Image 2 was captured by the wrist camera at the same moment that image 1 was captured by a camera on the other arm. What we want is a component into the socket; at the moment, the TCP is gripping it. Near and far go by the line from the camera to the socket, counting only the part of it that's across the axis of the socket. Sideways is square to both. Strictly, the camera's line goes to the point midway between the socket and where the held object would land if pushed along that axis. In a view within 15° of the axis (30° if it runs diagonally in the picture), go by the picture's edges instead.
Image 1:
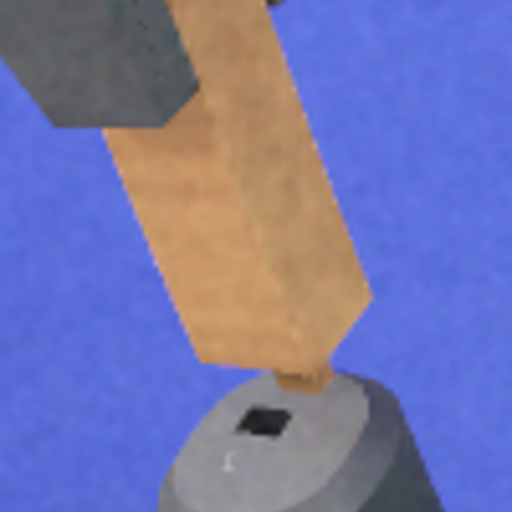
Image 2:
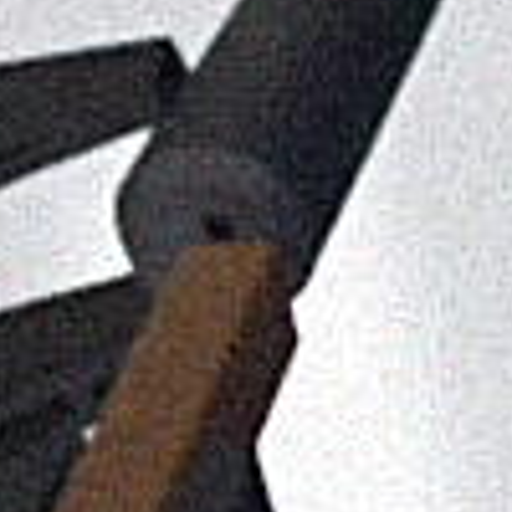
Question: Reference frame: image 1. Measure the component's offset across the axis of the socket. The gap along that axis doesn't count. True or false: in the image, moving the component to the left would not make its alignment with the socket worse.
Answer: True

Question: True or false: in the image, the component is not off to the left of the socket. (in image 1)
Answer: True
